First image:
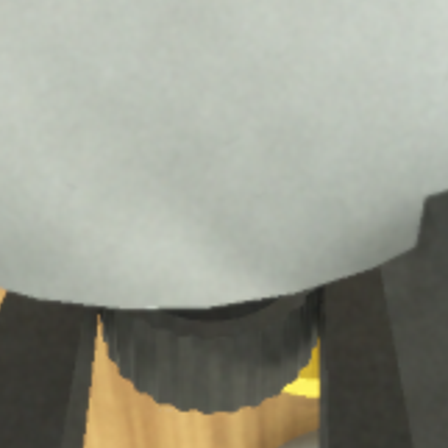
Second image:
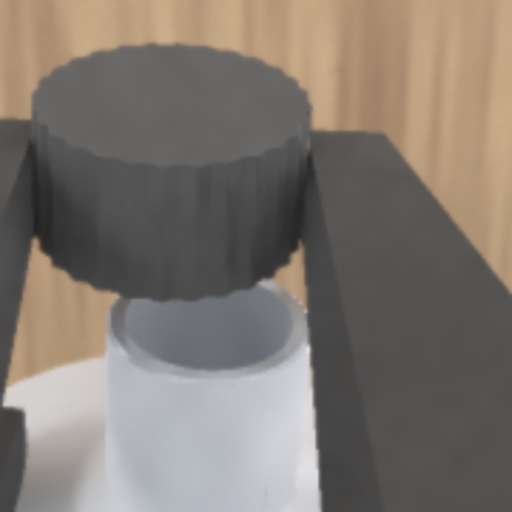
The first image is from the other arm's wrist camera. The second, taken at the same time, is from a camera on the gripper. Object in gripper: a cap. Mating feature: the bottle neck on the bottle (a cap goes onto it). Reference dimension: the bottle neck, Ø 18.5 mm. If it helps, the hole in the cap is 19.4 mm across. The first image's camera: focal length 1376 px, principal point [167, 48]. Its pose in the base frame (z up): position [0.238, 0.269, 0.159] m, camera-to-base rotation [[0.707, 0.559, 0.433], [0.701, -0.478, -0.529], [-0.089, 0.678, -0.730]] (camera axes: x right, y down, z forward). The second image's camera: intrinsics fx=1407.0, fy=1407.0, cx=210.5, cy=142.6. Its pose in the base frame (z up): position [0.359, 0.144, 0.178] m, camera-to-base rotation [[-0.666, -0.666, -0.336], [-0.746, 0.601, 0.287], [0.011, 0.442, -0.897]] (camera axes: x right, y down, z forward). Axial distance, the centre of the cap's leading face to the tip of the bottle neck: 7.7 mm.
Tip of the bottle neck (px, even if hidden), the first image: [168, 216]
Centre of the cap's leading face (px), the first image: [209, 245]
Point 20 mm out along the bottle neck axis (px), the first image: [172, 339]
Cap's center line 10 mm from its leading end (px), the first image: [209, 306]
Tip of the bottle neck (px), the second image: [208, 319]
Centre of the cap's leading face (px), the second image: [168, 226]
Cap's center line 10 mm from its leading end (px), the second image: [171, 127]
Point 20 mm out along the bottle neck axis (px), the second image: [217, 121]
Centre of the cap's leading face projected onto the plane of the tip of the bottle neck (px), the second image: [166, 299]
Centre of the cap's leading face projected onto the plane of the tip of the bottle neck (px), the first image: [209, 195]

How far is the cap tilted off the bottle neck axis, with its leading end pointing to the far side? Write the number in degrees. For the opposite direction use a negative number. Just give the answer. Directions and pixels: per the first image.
0.0

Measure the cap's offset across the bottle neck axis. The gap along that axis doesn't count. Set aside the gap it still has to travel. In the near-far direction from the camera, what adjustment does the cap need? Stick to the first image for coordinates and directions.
Move it nearer the camera.

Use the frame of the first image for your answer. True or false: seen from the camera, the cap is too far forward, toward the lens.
False

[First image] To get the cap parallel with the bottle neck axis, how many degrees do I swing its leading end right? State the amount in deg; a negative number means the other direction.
0.0
